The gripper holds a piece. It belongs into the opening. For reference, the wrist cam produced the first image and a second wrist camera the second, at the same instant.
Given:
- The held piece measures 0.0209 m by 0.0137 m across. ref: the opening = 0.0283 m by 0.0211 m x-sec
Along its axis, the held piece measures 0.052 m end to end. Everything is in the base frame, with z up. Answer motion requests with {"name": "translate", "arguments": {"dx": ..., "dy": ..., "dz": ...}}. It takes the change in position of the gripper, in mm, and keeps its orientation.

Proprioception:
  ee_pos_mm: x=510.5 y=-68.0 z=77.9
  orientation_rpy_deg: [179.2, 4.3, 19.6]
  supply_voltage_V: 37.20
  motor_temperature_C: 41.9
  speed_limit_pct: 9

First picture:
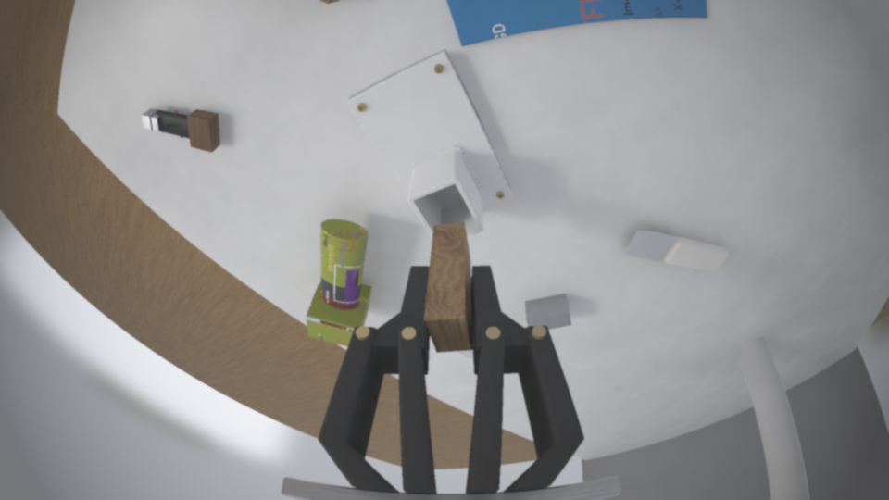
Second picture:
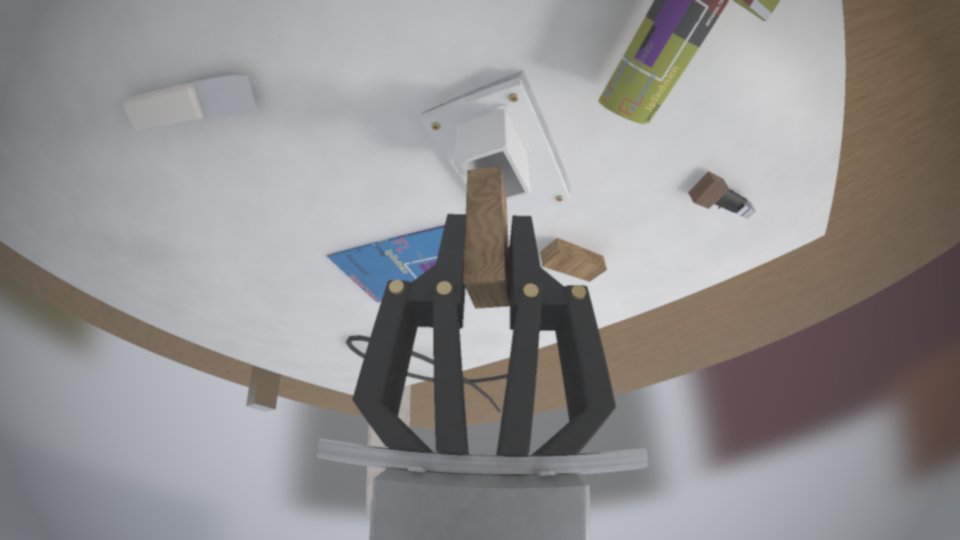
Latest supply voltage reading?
37.20 V
